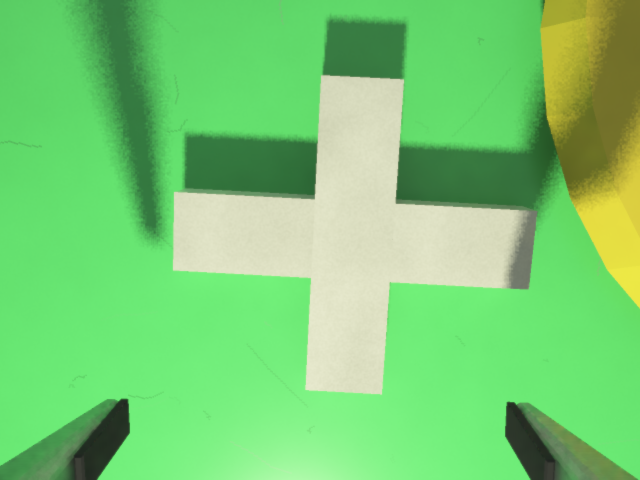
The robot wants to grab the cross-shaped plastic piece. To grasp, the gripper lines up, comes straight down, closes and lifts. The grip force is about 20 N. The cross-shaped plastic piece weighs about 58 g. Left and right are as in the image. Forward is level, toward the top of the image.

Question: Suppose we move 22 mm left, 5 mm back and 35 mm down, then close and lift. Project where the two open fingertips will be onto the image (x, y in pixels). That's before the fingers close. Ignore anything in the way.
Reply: (97, 384) and (406, 386)

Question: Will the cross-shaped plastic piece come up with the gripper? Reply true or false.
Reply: false

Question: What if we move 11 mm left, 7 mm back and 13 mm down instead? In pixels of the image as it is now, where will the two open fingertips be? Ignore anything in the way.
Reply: (109, 419) and (455, 422)

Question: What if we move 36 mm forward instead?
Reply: (123, 284) and (511, 285)

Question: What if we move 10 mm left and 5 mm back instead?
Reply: (94, 432) and (467, 436)

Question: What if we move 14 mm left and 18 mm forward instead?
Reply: (76, 350) and (456, 352)
